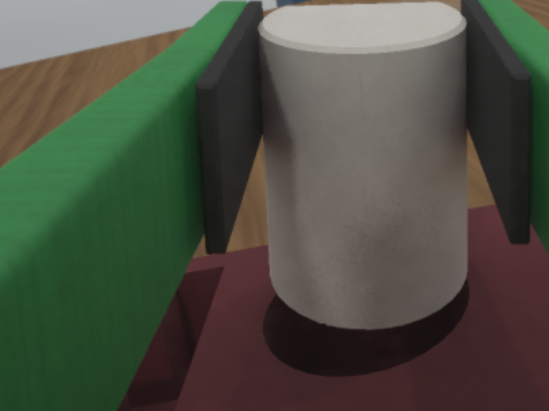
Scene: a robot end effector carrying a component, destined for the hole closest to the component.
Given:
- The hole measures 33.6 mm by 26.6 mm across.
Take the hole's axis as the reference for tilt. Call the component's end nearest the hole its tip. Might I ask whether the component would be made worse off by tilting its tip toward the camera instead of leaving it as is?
No
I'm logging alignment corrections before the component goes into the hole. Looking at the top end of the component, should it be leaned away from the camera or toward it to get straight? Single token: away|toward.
away
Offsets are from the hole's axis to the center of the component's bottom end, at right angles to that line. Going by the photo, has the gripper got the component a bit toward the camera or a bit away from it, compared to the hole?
A bit away from the camera, 3.7 mm.
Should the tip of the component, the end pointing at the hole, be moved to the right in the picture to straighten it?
Yes
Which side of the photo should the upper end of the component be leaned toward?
The left.
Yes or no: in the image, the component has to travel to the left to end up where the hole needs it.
Yes
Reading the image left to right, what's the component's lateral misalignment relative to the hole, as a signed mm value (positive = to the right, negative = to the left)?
+1.5 mm
